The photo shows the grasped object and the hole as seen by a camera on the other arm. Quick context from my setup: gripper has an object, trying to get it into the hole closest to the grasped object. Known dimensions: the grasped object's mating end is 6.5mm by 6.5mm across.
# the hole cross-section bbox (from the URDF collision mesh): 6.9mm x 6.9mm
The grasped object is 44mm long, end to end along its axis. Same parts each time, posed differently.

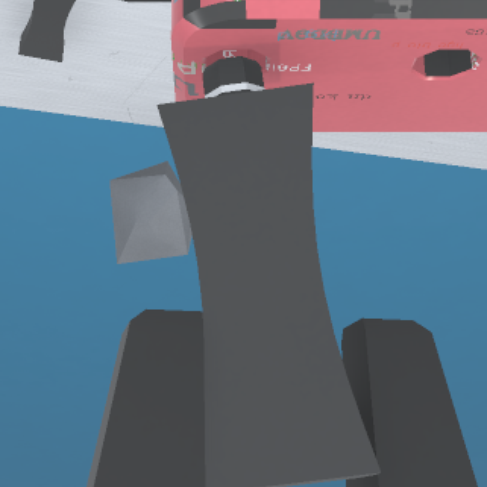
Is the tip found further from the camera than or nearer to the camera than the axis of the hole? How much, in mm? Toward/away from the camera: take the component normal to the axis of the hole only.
nearer, 1 mm
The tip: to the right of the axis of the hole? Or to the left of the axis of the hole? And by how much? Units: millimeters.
left, 1 mm
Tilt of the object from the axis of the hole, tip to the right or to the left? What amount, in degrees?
left, 6°
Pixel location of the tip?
(231, 69)

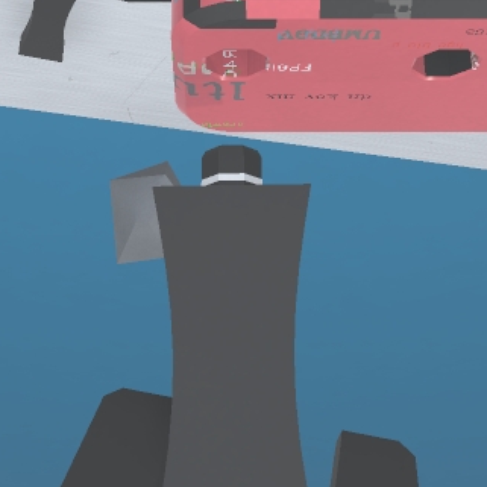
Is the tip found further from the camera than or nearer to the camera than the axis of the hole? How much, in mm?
further, 2 mm
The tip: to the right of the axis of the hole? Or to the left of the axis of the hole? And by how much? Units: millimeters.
left, 1 mm
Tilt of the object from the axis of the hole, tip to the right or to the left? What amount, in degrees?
0°
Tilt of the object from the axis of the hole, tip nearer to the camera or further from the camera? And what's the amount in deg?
0°
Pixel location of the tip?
(231, 154)

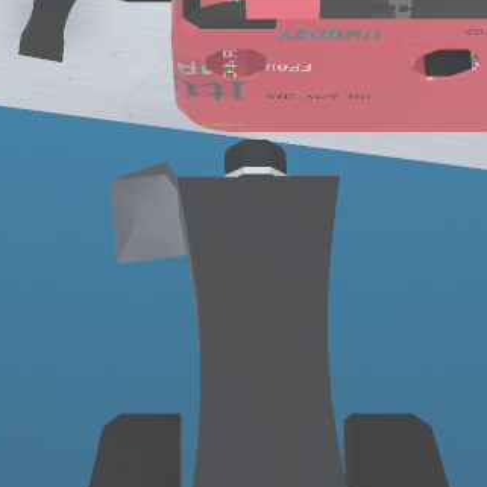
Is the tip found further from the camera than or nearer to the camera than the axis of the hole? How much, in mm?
0 mm
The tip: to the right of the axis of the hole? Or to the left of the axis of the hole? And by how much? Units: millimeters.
right, 2 mm
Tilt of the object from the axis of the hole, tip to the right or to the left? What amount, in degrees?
left, 1°
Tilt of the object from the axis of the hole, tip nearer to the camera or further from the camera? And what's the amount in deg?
further, 6°
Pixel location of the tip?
(254, 152)

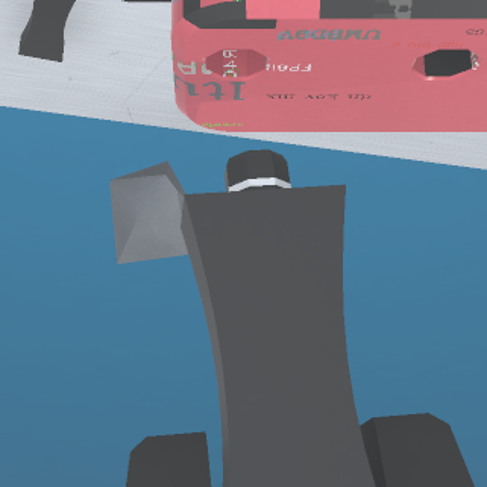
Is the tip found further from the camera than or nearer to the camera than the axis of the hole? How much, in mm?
0 mm
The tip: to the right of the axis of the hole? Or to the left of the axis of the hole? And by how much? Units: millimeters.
right, 2 mm
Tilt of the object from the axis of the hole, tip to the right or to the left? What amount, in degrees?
left, 5°
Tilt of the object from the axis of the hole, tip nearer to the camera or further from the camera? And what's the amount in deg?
further, 2°
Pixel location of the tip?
(254, 161)

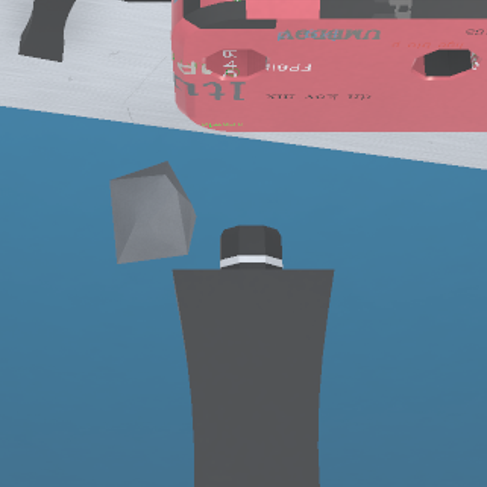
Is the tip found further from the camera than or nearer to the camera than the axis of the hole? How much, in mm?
further, 3 mm
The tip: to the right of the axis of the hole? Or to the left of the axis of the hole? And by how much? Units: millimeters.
right, 1 mm
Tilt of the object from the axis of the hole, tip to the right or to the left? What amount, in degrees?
0°
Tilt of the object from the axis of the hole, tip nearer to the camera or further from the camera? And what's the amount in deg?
0°
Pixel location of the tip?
(250, 232)

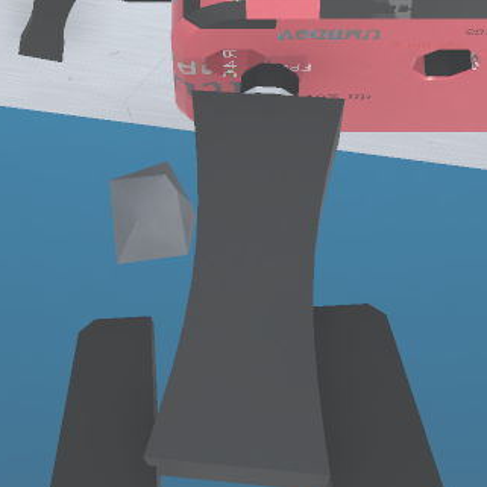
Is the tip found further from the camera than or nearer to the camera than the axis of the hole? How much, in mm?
further, 2 mm
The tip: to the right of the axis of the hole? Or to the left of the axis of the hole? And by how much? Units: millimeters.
right, 4 mm
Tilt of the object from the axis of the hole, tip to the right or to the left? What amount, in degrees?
right, 6°
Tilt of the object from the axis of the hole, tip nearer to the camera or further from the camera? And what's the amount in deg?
further, 7°
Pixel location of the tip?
(270, 77)
